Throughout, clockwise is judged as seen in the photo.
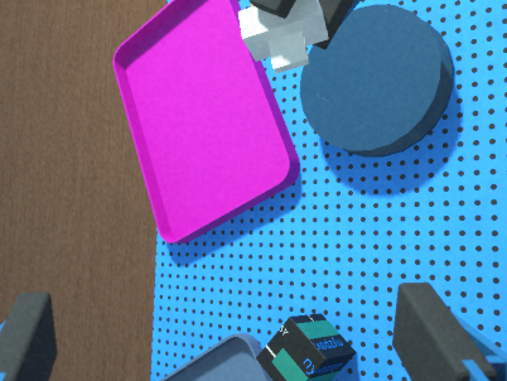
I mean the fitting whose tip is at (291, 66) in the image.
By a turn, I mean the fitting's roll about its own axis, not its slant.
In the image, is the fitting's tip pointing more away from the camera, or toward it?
toward
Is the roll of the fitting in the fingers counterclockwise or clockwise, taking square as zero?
clockwise
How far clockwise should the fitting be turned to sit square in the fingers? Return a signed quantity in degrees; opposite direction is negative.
-19
